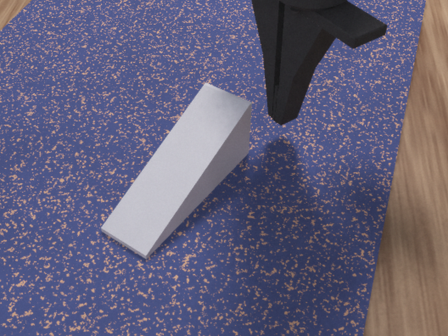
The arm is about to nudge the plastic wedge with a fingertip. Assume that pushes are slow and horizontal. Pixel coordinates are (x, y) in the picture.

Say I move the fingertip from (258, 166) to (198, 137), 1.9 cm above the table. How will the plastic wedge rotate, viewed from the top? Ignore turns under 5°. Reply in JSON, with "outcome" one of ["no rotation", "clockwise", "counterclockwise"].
{"outcome": "counterclockwise"}
